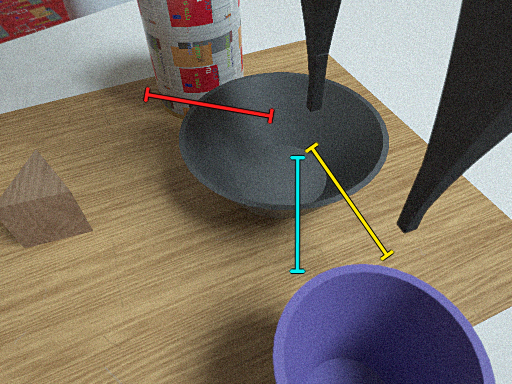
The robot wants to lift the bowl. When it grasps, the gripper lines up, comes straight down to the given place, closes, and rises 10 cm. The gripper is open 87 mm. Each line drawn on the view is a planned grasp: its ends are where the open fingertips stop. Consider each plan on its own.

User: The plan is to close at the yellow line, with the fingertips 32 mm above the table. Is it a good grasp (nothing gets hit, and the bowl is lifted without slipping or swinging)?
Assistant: No.

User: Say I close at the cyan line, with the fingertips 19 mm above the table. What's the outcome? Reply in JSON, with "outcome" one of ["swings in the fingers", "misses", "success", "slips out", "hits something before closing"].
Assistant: {"outcome": "swings in the fingers"}
